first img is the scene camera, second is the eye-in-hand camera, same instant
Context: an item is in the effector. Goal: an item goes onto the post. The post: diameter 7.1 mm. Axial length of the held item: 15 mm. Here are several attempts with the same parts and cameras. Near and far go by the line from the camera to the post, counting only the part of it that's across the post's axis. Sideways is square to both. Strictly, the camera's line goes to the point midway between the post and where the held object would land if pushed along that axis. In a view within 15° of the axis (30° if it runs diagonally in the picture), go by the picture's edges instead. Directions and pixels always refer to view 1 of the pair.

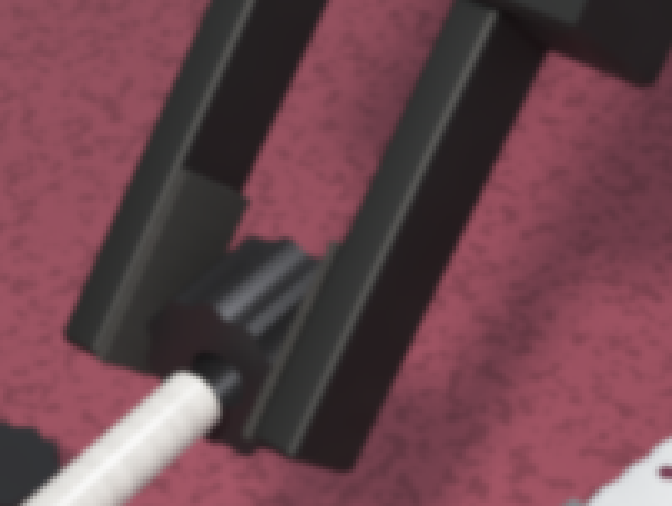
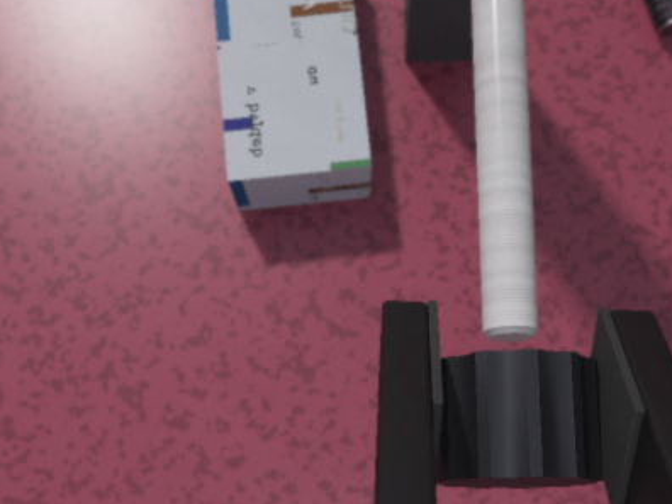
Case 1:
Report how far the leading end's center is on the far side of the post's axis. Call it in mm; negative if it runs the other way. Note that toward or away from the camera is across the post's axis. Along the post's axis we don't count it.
0.0
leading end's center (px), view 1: [217, 379]
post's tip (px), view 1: [198, 396]
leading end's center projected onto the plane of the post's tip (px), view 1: [197, 396]

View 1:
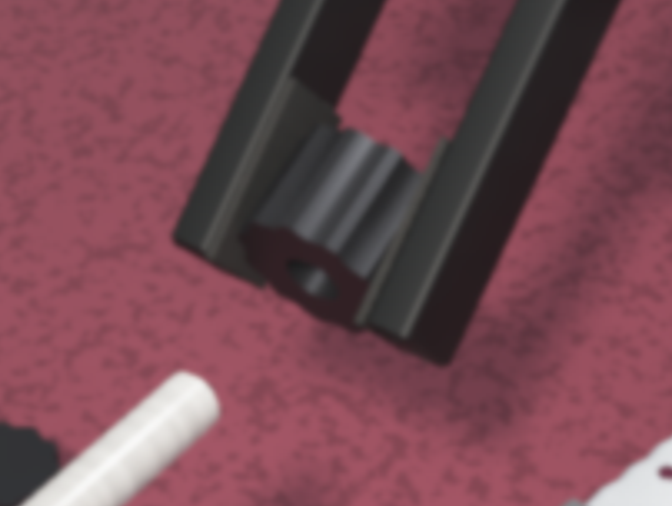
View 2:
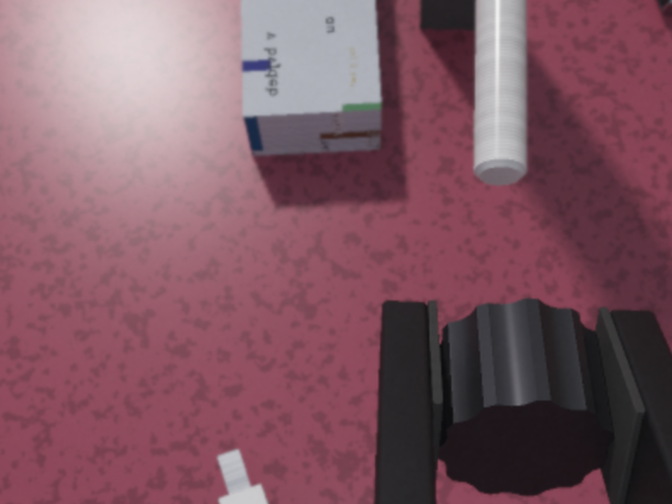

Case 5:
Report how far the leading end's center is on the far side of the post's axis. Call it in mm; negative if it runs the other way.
1.1
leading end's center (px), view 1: [312, 279]
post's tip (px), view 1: [198, 396]
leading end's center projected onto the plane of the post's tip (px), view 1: [184, 390]
